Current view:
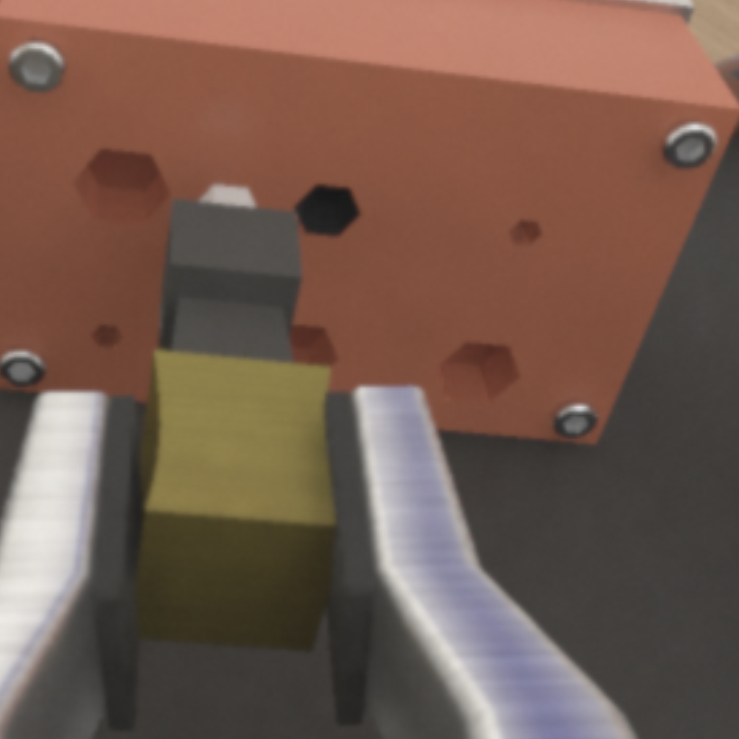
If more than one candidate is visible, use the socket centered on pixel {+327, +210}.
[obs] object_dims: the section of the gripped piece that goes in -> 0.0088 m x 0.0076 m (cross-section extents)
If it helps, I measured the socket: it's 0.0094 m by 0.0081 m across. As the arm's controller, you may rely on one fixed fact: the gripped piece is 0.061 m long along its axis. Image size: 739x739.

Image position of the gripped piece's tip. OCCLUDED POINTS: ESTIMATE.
(226, 210)
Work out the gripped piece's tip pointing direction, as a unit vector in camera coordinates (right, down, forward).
[-0.02, -0.63, 0.78]
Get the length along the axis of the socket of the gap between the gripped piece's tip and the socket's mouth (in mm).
7.0 mm
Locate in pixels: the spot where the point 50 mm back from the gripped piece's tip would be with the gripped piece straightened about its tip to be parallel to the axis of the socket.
(231, 495)
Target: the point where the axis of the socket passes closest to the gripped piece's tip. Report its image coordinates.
(331, 240)
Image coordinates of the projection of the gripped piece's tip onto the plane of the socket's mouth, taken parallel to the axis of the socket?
(226, 181)
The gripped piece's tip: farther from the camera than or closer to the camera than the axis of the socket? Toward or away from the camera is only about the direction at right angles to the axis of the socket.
Closer
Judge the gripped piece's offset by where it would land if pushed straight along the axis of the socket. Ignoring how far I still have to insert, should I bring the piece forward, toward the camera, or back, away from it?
I should bring it back.
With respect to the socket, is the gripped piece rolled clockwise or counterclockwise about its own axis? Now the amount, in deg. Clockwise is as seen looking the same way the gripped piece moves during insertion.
0°
